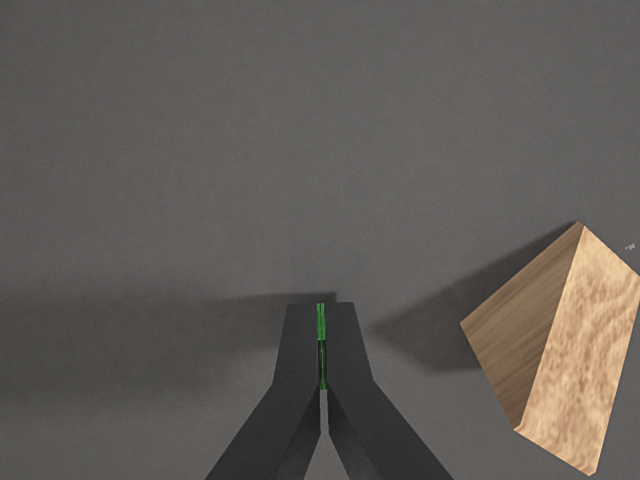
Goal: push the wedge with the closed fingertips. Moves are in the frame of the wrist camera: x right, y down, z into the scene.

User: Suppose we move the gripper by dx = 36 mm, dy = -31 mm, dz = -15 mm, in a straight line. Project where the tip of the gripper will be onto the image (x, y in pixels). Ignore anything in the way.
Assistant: [458, 225]

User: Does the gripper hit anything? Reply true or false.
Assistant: false

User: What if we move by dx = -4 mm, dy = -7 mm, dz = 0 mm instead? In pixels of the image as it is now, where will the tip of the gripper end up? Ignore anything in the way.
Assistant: [307, 303]

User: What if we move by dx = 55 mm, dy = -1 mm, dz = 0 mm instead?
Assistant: [502, 323]

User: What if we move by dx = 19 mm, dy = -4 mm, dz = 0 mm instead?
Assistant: [384, 316]

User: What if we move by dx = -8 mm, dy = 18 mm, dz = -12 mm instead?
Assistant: [292, 403]
